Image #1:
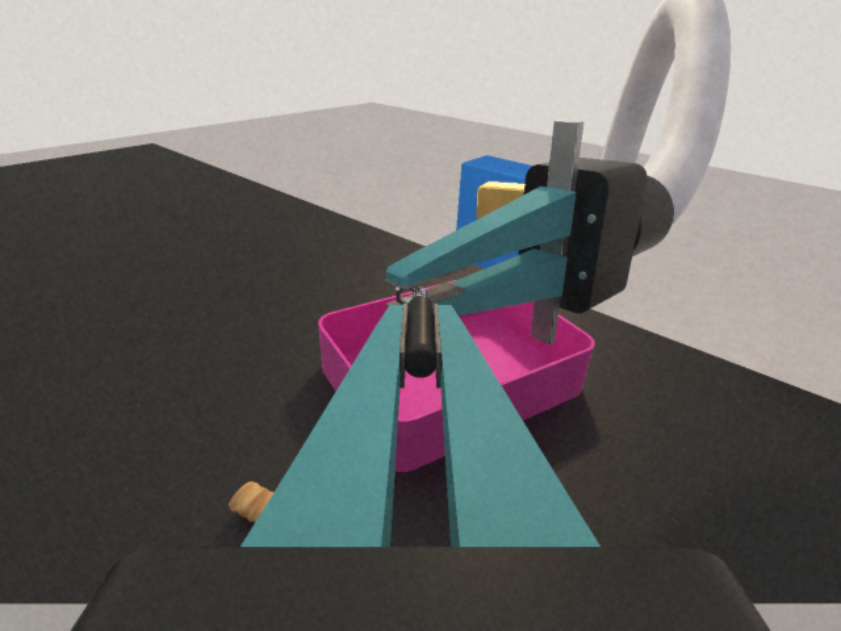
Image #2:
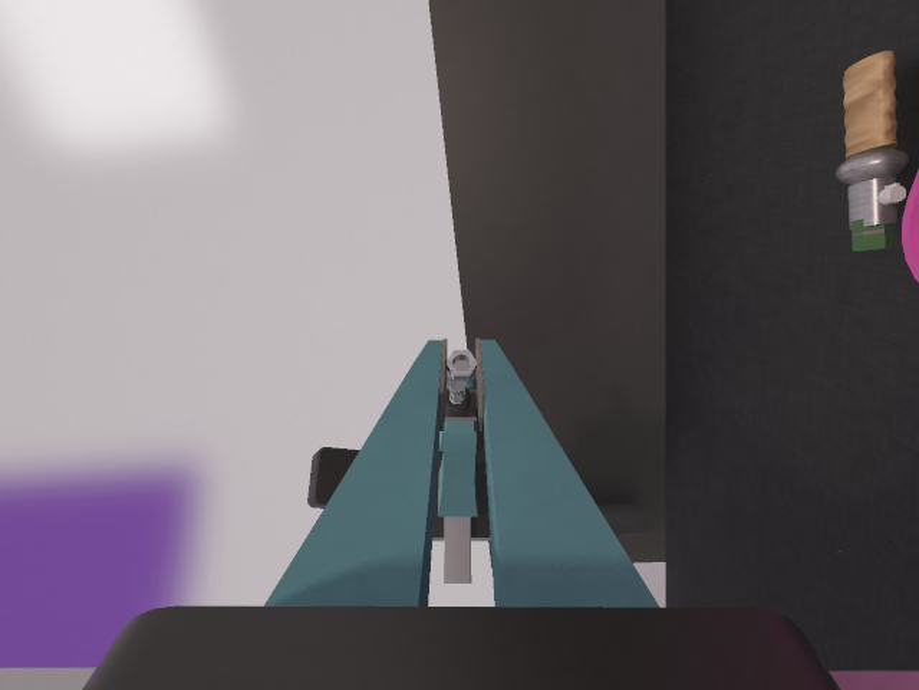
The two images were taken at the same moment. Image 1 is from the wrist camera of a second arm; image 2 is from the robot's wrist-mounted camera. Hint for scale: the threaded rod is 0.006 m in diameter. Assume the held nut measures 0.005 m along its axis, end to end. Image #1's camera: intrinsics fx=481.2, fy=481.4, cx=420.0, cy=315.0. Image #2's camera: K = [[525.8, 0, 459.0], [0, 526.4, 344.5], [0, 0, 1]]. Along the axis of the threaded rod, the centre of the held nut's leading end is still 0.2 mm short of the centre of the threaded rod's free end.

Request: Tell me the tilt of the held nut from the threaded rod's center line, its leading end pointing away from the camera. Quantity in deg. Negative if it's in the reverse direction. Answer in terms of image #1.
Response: 1
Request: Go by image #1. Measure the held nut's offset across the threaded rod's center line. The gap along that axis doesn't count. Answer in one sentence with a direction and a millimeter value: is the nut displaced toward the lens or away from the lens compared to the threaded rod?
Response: It is displaced 2 mm away from the lens.
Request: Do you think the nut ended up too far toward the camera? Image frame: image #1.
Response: No
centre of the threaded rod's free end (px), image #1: (420, 293)
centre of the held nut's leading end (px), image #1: (407, 296)
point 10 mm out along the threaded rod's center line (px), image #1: (420, 285)
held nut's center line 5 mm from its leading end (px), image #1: (407, 291)
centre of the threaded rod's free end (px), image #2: (457, 384)
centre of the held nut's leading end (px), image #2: (461, 368)
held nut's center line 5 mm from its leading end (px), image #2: (461, 363)
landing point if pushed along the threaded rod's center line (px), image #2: (461, 368)
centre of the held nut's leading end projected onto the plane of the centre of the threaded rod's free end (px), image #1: (407, 296)
